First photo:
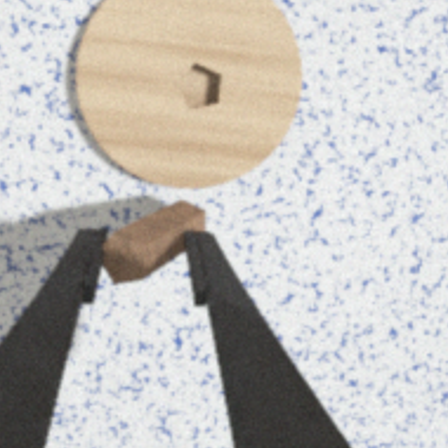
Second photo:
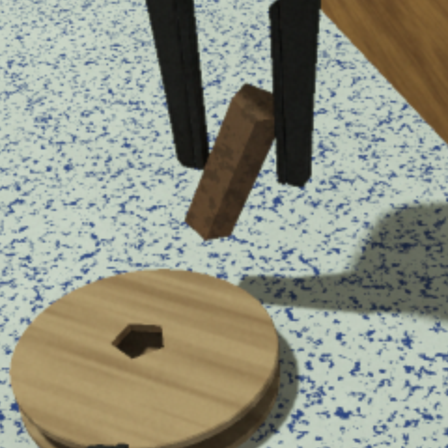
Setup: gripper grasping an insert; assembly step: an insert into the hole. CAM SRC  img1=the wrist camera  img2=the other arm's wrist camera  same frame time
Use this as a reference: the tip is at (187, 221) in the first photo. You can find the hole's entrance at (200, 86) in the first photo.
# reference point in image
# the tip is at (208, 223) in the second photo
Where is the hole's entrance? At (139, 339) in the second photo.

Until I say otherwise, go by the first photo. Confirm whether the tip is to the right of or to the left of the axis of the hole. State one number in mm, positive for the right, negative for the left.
-3.5
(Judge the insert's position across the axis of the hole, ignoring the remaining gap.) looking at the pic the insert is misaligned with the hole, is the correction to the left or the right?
to the right
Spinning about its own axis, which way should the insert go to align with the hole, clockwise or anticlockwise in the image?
It should go clockwise.
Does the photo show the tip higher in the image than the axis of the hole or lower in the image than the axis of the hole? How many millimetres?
Lower, 36.9 mm
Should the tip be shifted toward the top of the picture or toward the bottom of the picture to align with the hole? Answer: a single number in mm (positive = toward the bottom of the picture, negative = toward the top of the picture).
-36.9
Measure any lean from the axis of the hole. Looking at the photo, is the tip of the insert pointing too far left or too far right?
It's pointing too far right.
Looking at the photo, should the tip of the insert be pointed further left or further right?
It should be pointed further left.
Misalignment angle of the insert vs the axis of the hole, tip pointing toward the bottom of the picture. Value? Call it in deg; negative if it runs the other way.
1
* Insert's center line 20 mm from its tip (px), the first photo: (158, 238)
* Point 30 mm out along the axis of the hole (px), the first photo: (209, 94)
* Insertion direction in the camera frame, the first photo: [0.05, -0.21, 0.98]
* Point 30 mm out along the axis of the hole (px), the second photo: (119, 239)
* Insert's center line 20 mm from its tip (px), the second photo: (231, 167)
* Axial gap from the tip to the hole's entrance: 11.2 mm
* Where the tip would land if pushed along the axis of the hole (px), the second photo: (212, 257)
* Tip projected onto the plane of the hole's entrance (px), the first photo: (185, 212)
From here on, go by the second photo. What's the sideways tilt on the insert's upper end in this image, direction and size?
Right, 21°
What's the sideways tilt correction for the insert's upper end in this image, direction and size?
Left, 21°
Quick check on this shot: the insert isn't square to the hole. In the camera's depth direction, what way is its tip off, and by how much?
Away from the camera, 14°
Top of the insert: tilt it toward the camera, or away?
Away
